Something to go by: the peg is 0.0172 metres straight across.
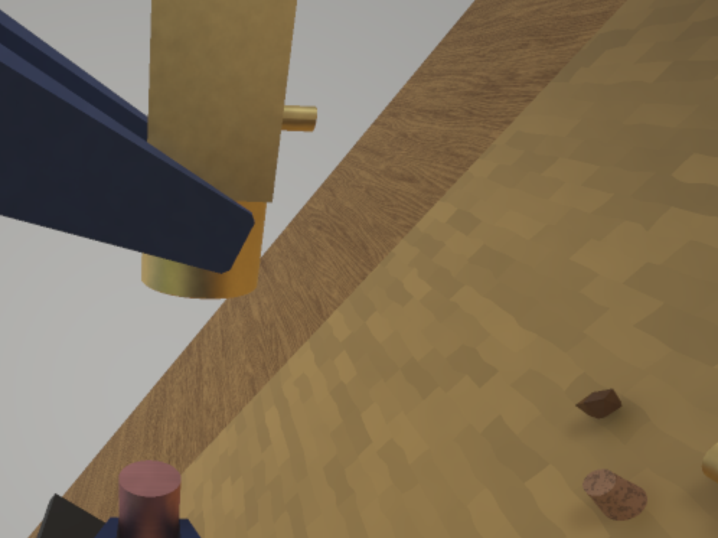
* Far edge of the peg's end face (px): (151, 460)
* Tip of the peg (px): (149, 477)
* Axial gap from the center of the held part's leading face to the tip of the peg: 56.4 mm
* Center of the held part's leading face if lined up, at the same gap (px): (154, 276)
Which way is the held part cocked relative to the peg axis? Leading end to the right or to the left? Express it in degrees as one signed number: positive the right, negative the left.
-1
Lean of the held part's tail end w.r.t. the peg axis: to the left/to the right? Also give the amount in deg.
1 deg right
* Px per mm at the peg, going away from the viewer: 2.1
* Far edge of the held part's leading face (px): (197, 266)
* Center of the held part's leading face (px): (198, 281)
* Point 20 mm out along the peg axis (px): (151, 414)
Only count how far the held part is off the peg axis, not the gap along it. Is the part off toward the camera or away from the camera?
toward the camera
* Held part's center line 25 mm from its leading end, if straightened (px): (205, 163)
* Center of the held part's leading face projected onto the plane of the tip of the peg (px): (187, 486)
